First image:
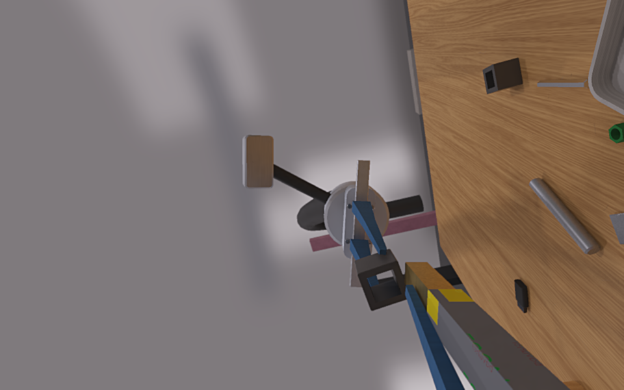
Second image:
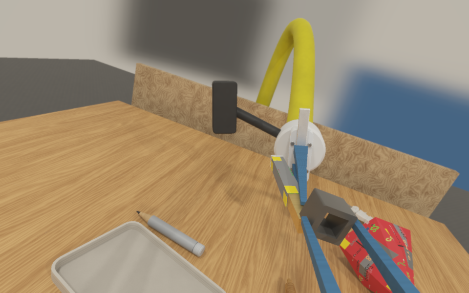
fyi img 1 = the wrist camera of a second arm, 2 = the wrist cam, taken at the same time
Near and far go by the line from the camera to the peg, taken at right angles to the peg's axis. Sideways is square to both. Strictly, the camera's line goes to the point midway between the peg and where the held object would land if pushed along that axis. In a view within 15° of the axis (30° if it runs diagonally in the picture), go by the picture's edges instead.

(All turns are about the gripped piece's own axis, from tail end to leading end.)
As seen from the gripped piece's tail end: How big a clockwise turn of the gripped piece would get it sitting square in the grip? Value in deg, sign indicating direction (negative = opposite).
-23
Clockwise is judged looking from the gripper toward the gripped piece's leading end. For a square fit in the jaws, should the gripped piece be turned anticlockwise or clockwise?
Anticlockwise
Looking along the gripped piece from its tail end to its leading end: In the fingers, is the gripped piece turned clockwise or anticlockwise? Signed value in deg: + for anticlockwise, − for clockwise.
-23
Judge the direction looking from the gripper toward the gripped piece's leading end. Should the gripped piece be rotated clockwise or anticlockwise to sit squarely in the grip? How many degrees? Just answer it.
Anticlockwise, 23°
